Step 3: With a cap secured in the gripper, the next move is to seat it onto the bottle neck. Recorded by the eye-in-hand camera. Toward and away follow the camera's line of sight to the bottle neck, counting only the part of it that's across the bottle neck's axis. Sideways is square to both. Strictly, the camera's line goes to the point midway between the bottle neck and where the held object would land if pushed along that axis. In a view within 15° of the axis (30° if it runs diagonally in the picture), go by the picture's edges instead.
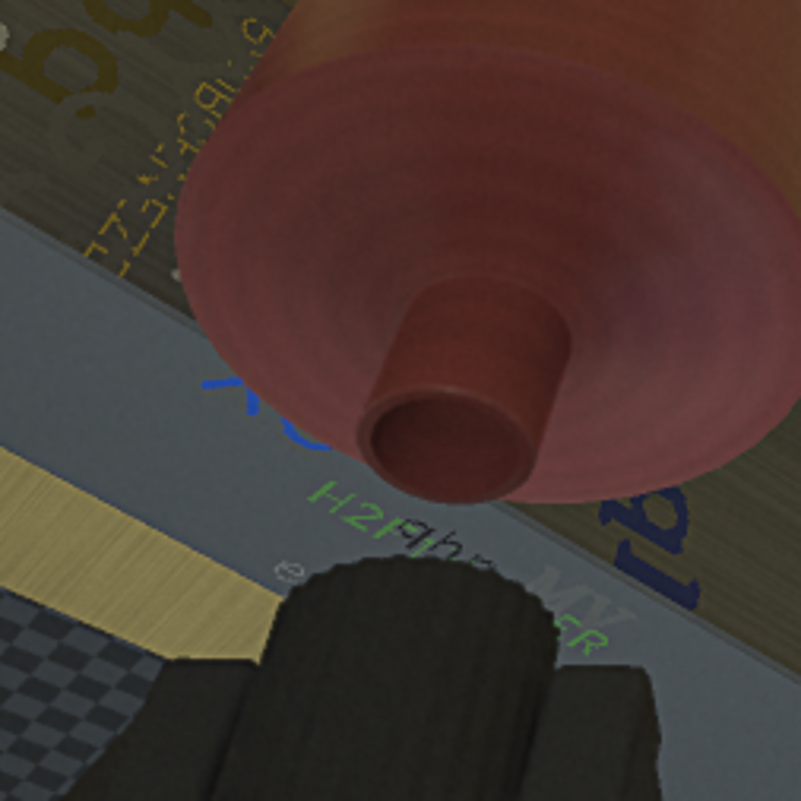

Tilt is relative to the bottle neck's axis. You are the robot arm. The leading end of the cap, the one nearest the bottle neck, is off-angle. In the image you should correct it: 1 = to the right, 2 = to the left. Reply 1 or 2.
1
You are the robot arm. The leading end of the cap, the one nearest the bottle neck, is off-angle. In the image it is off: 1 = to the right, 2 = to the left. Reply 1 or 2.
2
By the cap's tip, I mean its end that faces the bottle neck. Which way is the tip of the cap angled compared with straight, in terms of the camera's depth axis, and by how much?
Toward the camera, 1.9°
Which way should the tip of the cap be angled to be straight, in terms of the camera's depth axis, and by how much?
Away from the camera, 1.9°
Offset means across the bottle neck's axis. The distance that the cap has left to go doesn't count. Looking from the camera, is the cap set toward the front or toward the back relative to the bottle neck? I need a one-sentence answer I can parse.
It is set toward the back.
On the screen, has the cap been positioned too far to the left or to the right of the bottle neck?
It has been positioned too far to the right.
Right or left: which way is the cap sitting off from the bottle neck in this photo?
right
